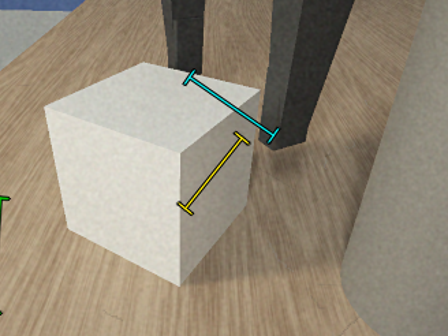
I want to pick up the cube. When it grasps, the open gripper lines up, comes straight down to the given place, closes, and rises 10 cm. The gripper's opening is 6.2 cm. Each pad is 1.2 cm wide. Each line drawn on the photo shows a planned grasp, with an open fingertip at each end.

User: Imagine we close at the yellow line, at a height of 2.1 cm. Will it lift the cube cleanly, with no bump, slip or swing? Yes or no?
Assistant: No
